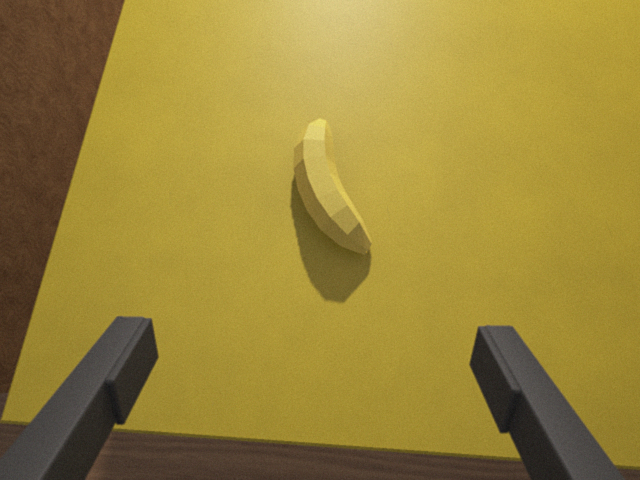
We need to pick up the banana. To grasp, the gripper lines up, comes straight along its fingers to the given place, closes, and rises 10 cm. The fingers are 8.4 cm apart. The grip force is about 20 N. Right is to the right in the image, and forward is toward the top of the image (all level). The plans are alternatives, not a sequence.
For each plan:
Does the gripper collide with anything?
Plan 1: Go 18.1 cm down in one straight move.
Yes.
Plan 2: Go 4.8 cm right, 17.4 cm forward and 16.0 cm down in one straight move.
Yes.
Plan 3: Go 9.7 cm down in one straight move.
No.
